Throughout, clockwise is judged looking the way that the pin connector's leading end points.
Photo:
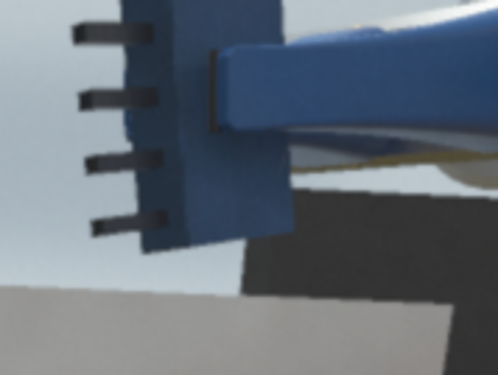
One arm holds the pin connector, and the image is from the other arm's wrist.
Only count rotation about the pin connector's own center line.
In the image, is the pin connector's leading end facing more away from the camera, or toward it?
toward
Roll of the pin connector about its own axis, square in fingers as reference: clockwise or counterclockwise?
clockwise
